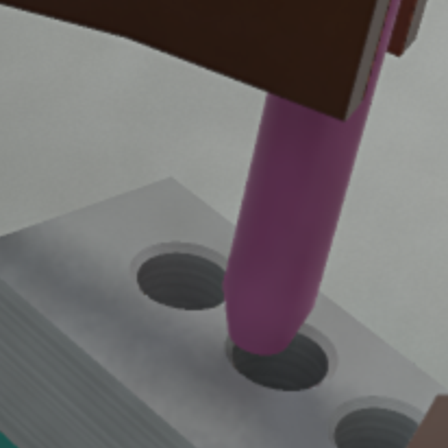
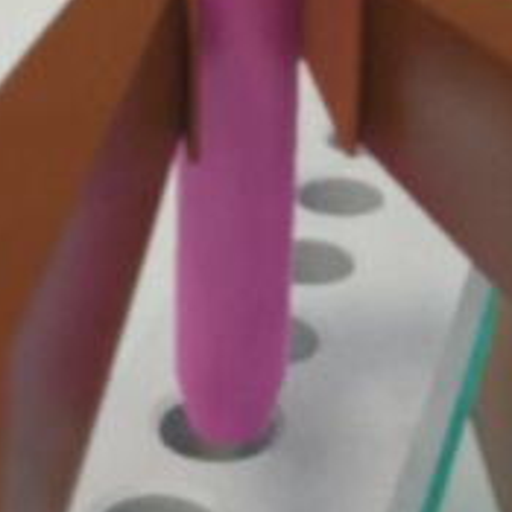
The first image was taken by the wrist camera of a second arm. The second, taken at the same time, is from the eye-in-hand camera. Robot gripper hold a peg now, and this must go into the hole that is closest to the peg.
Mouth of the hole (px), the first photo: (282, 352)
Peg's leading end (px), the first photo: (258, 333)
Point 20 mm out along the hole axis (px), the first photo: (307, 231)
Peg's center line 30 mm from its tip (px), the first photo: (307, 145)
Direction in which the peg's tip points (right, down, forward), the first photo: [-0.30, 0.74, 0.60]
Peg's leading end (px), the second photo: (228, 422)
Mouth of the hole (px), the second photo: (217, 420)
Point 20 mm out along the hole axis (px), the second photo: (223, 268)
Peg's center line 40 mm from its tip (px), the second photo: (237, 80)
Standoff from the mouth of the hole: 2.3 mm
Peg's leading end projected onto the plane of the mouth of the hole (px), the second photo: (228, 438)
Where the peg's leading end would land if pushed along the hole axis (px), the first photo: (256, 346)

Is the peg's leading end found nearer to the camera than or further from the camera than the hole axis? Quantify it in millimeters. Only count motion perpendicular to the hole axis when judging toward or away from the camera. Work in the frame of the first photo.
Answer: Further, 0.1 mm

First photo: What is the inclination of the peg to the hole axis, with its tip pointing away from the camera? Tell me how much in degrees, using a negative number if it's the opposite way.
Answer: 0.4

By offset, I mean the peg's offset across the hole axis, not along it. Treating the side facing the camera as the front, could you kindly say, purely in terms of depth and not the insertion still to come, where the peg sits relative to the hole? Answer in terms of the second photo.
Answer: In front of it
